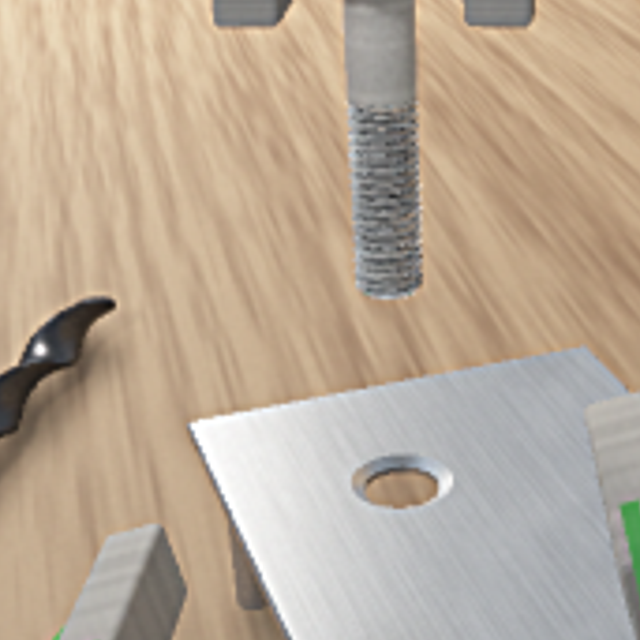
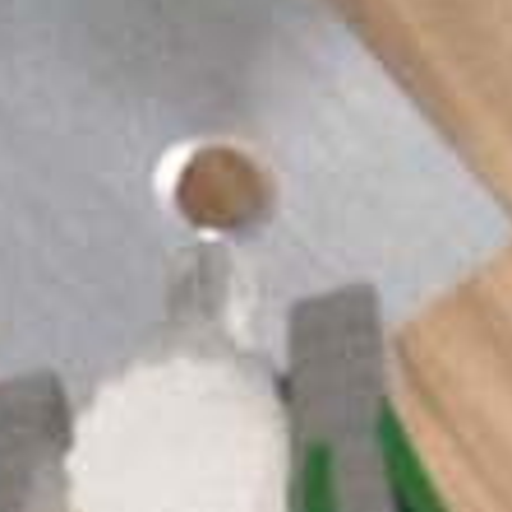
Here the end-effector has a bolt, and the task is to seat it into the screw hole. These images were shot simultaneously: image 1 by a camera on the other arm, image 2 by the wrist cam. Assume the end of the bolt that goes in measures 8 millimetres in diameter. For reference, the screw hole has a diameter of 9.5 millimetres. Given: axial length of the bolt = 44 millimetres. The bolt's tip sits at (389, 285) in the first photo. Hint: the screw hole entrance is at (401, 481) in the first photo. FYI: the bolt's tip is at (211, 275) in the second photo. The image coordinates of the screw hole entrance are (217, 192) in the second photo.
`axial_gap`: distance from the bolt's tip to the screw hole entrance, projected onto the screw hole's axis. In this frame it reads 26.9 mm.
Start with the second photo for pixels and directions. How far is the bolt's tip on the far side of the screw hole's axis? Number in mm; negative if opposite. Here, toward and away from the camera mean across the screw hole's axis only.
-0.6

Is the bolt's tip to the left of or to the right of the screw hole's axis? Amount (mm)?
Right, 0.3 mm

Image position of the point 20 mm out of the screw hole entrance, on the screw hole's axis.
(210, 256)

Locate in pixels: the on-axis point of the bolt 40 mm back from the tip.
(193, 453)

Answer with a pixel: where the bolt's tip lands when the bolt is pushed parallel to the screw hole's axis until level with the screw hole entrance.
(220, 187)

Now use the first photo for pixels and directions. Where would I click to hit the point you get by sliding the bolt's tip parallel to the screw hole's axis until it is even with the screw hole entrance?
(397, 482)

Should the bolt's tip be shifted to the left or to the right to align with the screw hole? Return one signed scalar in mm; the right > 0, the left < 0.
+0.6
